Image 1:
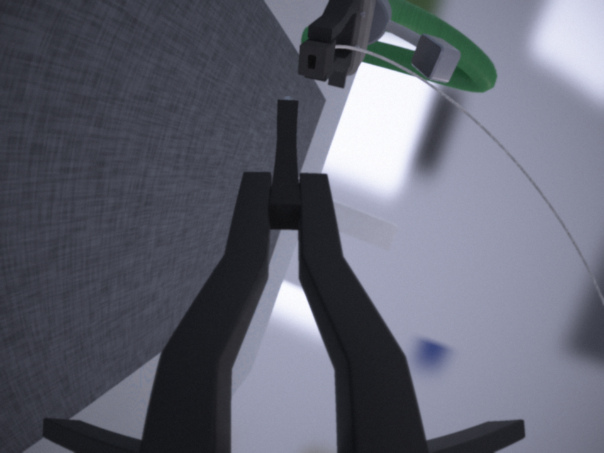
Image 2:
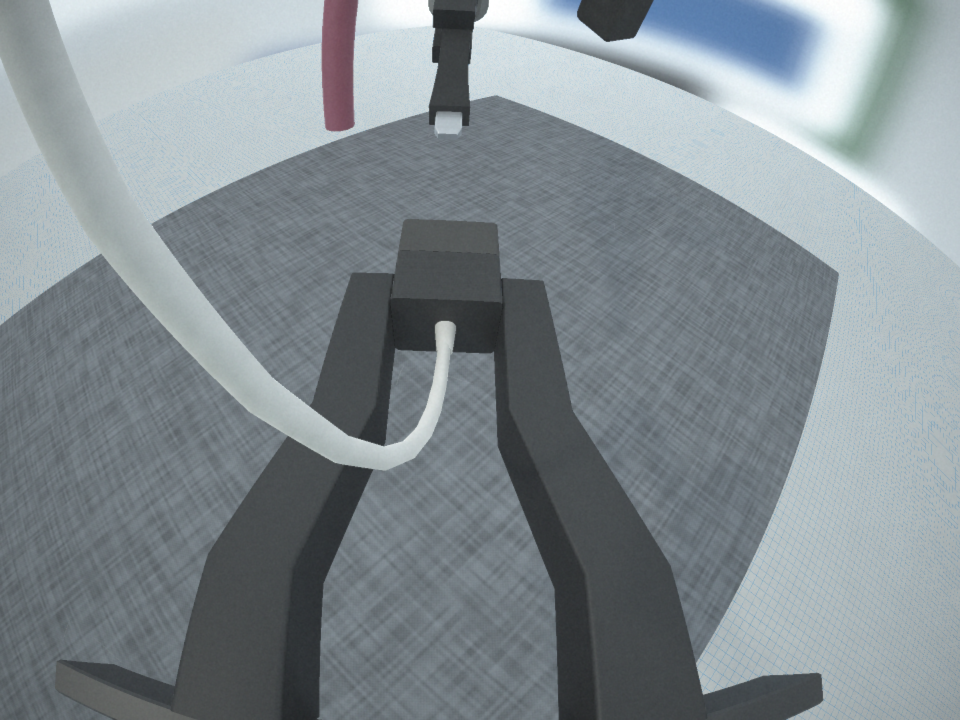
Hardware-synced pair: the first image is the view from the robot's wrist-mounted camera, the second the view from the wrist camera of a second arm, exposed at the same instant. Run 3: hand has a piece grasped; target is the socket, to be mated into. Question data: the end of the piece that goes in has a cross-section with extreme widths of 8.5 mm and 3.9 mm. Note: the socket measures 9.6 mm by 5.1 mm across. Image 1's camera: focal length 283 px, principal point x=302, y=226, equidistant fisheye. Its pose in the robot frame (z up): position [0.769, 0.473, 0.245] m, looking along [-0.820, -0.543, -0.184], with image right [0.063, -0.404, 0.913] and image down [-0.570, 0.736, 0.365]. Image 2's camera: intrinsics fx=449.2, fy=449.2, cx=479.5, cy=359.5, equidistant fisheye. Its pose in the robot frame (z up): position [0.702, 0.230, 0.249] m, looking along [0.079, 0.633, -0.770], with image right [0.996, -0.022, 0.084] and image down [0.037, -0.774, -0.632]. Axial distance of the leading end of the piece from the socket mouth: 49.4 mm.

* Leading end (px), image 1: x=287, y=101
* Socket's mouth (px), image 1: x=311, y=62
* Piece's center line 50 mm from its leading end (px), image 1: x=285, y=174
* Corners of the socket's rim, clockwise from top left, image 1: x=308, y=54, x=316, y=55, x=314, y=69, x=307, y=68
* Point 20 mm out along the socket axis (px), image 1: x=300, y=73
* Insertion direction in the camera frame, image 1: [0.33, -0.76, 0.56]
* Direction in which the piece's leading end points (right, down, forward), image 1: [-0.02, -0.82, 0.57]
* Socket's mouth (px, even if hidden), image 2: x=449, y=248
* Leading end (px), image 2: x=447, y=136
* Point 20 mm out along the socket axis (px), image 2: x=451, y=200
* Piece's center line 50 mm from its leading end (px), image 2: x=455, y=45
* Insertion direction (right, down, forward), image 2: [0.02, 0.82, -0.57]
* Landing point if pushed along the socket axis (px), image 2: x=439, y=233
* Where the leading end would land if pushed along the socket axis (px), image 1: x=318, y=66

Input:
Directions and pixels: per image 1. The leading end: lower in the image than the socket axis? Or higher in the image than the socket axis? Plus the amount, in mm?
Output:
Lower, 2.7 mm

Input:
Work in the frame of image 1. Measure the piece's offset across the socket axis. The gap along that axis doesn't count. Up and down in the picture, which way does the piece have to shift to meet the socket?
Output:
Up

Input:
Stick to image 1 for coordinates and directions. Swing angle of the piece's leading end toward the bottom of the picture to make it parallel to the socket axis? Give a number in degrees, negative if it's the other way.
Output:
1

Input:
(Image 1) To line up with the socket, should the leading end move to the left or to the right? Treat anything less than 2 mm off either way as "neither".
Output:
Left

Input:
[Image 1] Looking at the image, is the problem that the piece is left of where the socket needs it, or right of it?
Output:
It's right of it.

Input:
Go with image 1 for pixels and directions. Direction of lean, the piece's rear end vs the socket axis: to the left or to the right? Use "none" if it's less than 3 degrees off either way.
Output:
Right

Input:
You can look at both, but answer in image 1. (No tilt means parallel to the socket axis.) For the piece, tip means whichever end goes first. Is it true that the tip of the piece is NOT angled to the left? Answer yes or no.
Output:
no

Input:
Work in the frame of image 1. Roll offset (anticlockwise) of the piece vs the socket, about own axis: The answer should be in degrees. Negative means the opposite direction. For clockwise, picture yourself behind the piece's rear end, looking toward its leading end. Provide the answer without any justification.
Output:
-1
